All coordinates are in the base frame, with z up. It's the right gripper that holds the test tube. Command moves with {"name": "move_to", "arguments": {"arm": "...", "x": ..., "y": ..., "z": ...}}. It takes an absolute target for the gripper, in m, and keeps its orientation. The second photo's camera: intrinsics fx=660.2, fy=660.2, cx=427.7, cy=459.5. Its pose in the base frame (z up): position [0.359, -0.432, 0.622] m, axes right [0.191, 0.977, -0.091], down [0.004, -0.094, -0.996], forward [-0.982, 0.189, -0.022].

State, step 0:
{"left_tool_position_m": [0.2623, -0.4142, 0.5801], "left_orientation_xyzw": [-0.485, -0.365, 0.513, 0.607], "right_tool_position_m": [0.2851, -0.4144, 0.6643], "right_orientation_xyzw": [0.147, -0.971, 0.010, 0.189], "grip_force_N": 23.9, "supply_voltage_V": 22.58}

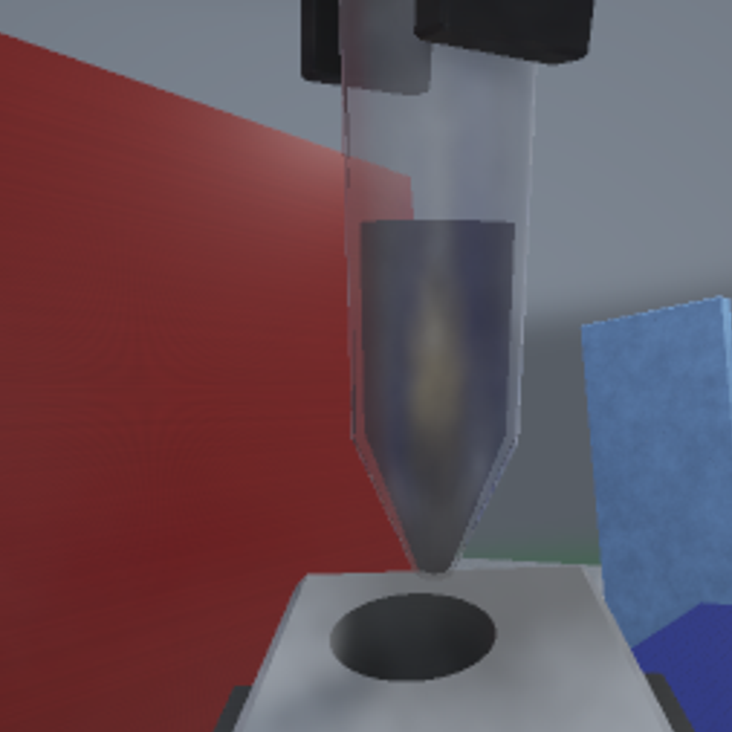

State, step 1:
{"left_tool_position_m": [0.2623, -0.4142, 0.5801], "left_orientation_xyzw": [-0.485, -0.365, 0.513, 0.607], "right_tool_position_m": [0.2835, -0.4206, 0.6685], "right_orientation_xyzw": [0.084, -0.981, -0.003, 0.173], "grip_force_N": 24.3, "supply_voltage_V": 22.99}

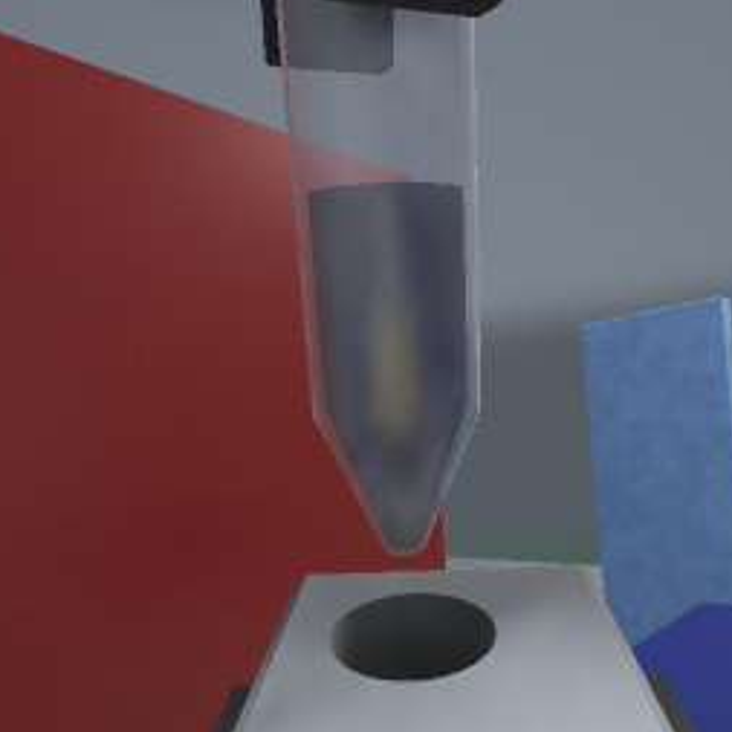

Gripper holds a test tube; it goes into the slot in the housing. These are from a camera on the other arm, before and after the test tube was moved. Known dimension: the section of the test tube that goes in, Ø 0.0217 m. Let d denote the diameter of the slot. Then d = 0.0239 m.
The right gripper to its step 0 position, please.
{"name": "move_to", "arguments": {"arm": "right", "x": 0.2851, "y": -0.4144, "z": 0.6643}}
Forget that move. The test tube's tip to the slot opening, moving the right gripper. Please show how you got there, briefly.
Now at [0.2835, -0.4206, 0.6685]
Move by [-0.0037, 0.0006, -0.0127]
x: 0.2835 - 0.0037 = 0.2798
y: -0.4206 + 0.0006 = -0.4200
z: 0.6685 - 0.0127 = 0.6558
Final answer: {"name": "move_to", "arguments": {"arm": "right", "x": 0.2798, "y": -0.4200, "z": 0.6558}}
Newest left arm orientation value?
[-0.485, -0.365, 0.513, 0.607]
